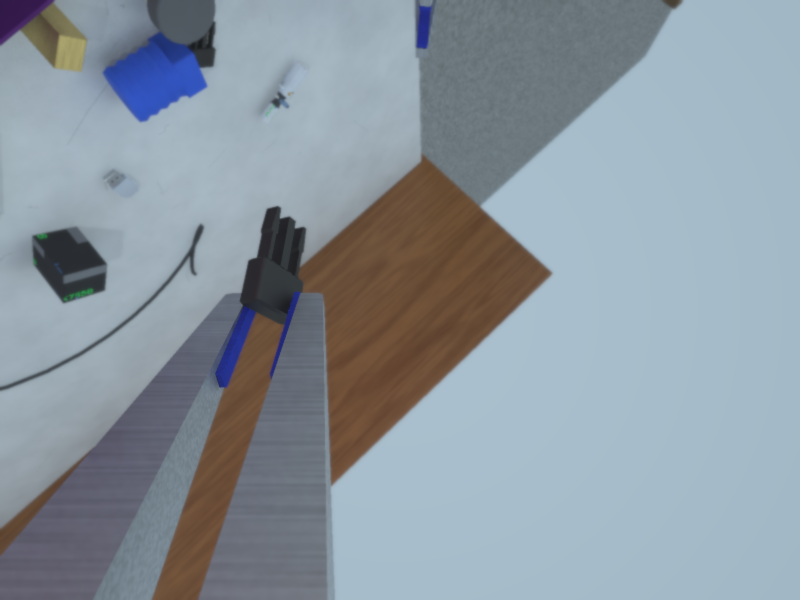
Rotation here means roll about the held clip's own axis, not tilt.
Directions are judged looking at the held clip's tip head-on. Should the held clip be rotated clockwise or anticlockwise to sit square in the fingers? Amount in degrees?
26.9° anticlockwise
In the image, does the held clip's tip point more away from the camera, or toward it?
away
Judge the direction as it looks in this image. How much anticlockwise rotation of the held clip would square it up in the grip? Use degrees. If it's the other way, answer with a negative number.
-26.9
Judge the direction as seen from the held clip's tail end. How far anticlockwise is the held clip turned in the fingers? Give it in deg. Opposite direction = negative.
26.9
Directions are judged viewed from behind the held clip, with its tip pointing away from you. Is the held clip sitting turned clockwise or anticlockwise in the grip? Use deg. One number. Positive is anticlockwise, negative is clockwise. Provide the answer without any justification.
26.9
